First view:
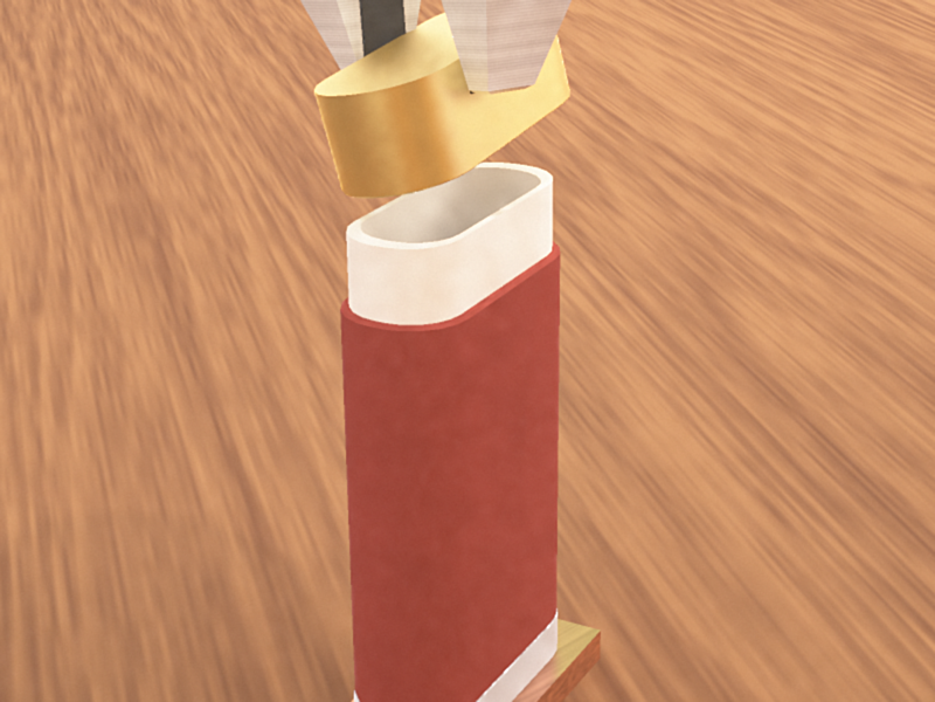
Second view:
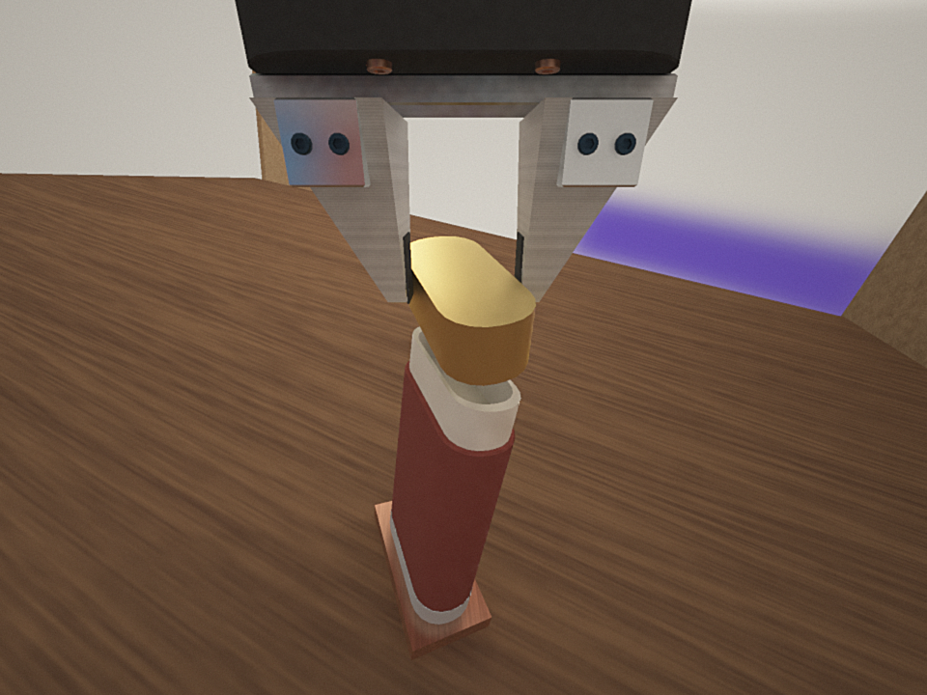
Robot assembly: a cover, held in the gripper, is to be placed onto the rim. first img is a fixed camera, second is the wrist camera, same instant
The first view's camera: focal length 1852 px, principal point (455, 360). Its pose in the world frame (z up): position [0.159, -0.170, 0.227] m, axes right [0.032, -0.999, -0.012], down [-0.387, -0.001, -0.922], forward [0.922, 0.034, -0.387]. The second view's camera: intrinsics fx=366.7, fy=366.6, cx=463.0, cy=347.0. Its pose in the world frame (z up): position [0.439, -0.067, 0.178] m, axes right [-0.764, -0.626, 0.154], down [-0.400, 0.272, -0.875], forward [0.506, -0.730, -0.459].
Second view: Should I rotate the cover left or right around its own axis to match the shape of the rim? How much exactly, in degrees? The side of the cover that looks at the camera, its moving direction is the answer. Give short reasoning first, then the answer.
Across its lower end, its midline runs from (423, 333) to (497, 317)
Matched to the rim, that would run from (423, 334) to (497, 316)
So it's rolled about 2° left
Answer: right, 2°
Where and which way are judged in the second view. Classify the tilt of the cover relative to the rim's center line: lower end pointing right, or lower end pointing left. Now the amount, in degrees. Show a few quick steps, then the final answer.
Lower end at (461, 325)
10 mm back along its center line: (461, 299)
If it were straight, that would be at (466, 297)
The difference has a component of 4.3 px left
At about 3.1 px/mm, that's 4.3 / 3.1 = 1.4 mm
Its top leans asin(1.4 / 10) = 8° that way, so its lower end points right
Answer: right, 8°
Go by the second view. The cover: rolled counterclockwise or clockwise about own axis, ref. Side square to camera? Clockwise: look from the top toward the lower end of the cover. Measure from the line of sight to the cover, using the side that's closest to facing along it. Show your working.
Across its lower end, its midline runs from (423, 333) to (497, 317)
Square to the camera, that would run from (421, 325) to (501, 325)
So it's rolled about 21° counterclockwise
Answer: counterclockwise
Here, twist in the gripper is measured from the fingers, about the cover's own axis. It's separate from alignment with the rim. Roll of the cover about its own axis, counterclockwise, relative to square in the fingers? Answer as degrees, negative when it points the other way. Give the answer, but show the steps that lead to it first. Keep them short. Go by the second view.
Across its lower end, its midline runs from (423, 333) to (497, 317)
Square in the fingers, that would run from (421, 325) to (501, 325)
So it's rolled about 21° counterclockwise
Answer: 21
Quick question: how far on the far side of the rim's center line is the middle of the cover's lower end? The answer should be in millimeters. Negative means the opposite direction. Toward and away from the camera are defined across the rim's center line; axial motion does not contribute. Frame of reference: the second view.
2.9
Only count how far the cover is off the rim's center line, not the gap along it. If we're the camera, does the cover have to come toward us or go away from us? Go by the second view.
toward us
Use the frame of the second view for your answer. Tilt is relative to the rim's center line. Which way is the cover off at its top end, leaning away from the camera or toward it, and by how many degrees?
Toward the camera, 10°
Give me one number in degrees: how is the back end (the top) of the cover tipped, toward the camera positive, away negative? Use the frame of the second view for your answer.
+10°
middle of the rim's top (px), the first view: (453, 202)
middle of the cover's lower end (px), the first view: (460, 140)
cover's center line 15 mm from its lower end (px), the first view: (441, 65)
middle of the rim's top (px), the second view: (461, 360)
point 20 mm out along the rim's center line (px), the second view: (470, 306)
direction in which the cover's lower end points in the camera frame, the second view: [0.00, 0.79, 0.61]
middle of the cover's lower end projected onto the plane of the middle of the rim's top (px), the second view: (456, 355)
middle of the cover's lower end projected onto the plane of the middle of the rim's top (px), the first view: (461, 197)
